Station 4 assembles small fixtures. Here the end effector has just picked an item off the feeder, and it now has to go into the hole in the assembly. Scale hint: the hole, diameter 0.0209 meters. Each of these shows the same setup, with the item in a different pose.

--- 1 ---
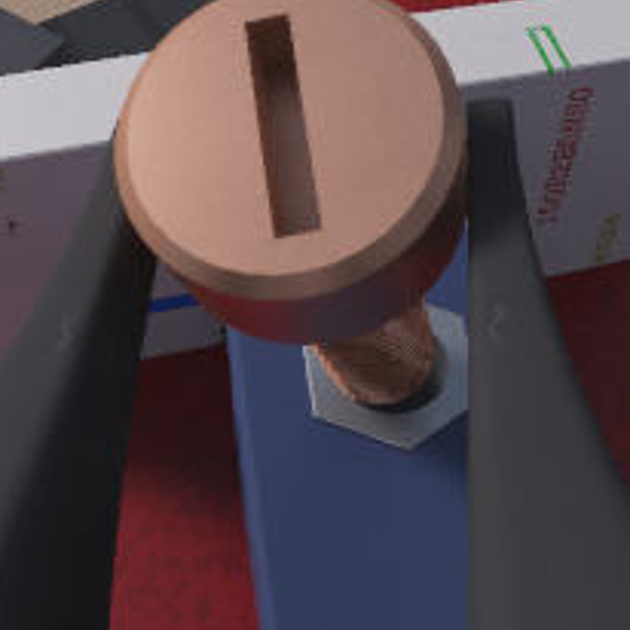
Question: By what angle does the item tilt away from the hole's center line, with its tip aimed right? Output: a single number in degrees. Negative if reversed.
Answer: 8

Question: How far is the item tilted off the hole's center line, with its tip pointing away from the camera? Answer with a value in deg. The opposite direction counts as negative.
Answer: 18
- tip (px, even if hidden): [380, 352]
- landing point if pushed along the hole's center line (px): [379, 362]
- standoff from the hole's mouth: 3.2 mm

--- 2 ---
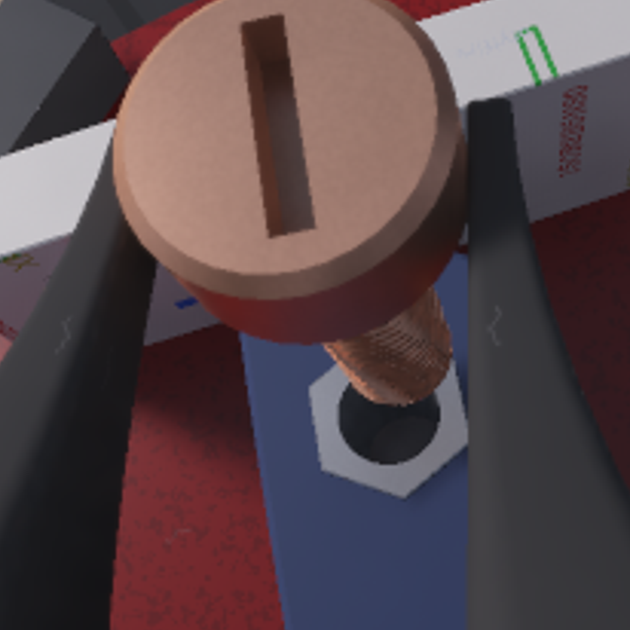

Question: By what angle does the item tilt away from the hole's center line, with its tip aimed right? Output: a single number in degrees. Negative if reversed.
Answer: 2

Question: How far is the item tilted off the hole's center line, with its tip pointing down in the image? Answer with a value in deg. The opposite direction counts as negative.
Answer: 0
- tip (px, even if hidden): [398, 353]
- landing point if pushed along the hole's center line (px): [413, 391]

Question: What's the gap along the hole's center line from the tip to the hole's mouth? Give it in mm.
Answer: Can't tell exactly from nearly end-on: about 20 to 45 mm. A side view would settle it.

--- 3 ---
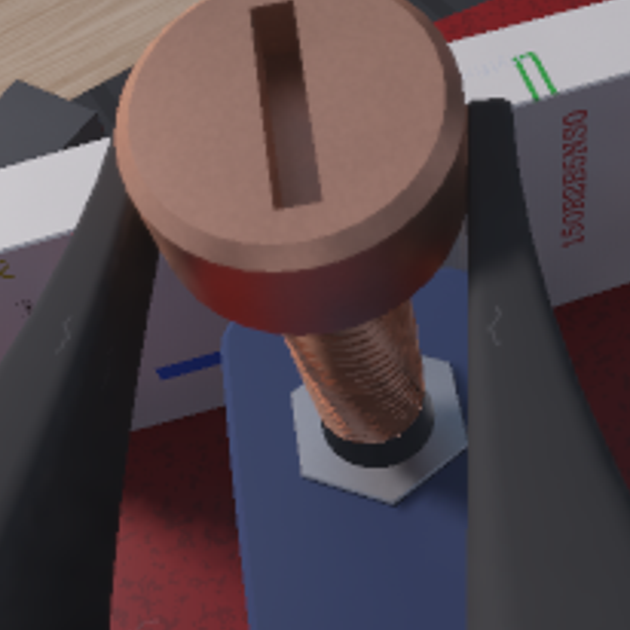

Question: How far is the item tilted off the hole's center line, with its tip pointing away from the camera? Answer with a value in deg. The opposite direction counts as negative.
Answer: 11
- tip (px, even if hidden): [370, 392]
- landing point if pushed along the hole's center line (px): [376, 418]
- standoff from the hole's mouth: 9.8 mm

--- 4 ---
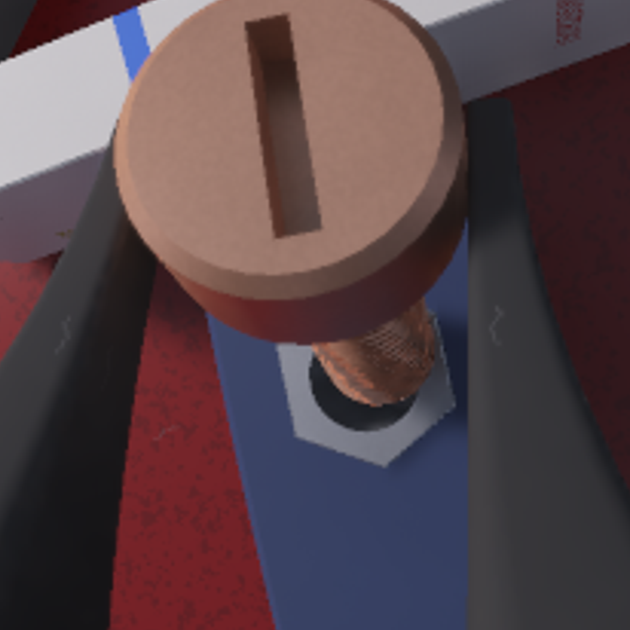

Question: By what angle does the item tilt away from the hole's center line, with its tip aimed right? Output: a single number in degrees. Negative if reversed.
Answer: -1

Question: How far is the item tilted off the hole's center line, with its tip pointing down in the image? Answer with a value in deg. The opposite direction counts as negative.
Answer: 17
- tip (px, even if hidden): [380, 352]
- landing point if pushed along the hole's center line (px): [386, 351]

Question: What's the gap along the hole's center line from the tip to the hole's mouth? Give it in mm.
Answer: Can't tell exactly from nearly end-on: about 0 to 21 mm. A side view would settle it.

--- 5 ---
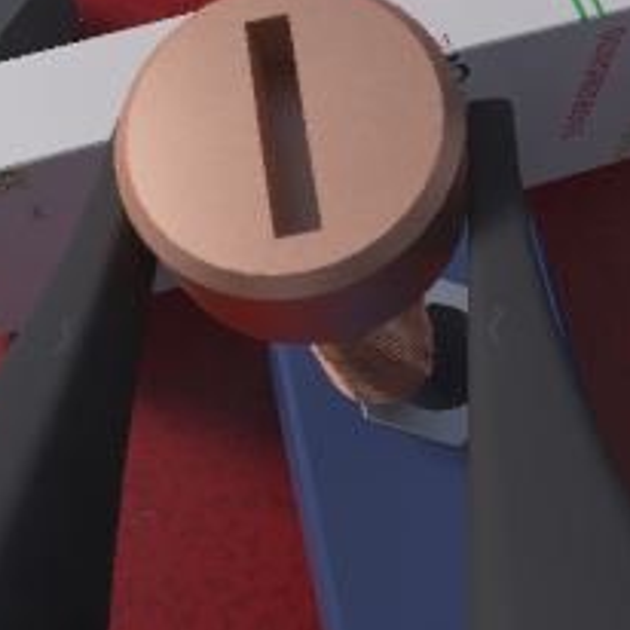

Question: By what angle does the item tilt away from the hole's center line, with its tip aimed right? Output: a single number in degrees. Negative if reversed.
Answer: 9

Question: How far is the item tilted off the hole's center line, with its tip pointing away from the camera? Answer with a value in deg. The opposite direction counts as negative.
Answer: 5
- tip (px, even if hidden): [380, 352]
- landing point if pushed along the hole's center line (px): [379, 361]
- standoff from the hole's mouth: 5.3 mm

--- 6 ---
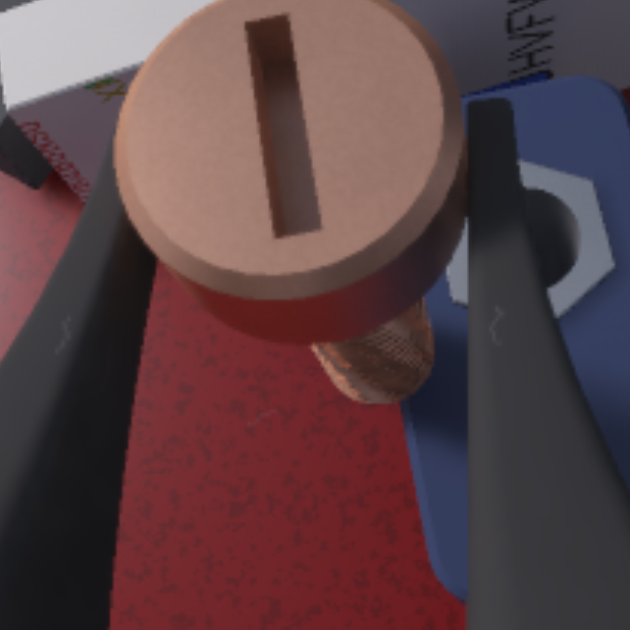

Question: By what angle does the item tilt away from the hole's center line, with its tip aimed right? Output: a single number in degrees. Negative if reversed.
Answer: 0

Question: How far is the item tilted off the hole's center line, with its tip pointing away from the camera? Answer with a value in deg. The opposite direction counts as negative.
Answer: 0
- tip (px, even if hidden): [380, 352]
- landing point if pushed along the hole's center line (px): [381, 355]
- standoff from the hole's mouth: 1.4 mm
